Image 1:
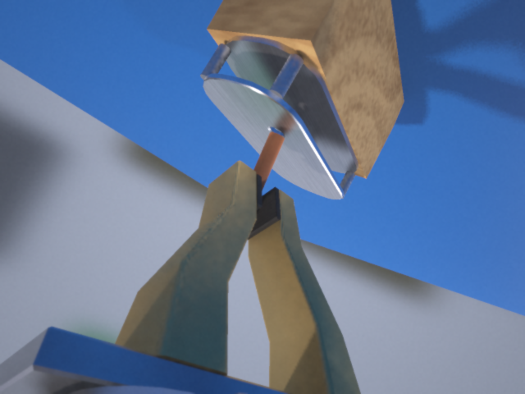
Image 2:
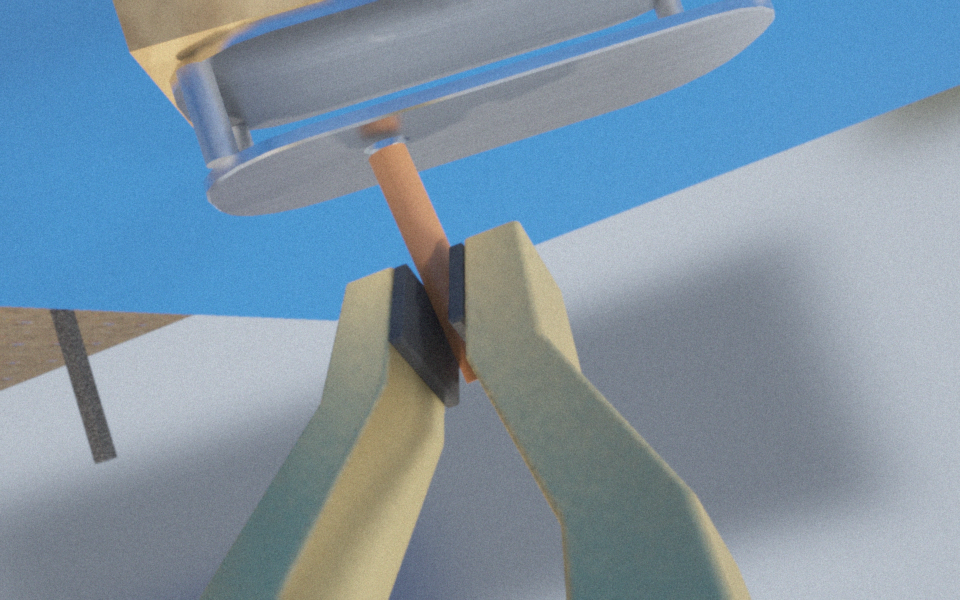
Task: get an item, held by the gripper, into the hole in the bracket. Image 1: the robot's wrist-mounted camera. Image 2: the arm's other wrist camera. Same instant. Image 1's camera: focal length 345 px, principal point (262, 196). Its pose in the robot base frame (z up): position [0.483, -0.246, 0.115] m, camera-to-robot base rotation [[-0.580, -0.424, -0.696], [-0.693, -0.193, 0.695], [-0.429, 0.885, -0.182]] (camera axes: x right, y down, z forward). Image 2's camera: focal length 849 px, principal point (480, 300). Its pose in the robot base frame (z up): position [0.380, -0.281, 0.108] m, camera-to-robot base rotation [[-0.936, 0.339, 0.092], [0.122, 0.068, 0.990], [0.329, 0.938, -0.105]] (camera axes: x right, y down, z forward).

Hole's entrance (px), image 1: (276, 132)
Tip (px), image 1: (277, 136)
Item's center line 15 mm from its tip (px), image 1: (261, 171)
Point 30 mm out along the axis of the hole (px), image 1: (237, 199)
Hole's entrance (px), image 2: (386, 145)
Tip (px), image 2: (386, 152)
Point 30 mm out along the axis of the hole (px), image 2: (448, 326)
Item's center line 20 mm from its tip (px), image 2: (438, 270)
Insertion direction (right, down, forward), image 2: [-0.32, -0.95, 0.03]
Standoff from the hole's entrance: 2 mm
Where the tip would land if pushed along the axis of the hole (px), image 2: (383, 143)
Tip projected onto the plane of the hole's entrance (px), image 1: (279, 132)
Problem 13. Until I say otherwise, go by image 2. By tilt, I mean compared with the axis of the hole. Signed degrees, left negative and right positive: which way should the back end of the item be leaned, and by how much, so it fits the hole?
-5°
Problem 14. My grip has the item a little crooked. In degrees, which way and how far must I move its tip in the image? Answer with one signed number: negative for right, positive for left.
-5°
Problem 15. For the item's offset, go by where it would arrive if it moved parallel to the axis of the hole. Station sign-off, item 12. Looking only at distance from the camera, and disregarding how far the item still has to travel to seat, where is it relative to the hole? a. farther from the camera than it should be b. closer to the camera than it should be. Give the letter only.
b
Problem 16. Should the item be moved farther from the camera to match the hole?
Yes
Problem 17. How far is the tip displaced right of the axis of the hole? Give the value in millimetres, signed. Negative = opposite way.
0
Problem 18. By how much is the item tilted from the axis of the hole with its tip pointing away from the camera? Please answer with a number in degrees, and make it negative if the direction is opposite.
4
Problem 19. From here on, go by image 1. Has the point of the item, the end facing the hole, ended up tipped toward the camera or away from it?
Toward the camera
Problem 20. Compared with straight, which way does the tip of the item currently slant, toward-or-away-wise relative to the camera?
Toward the camera
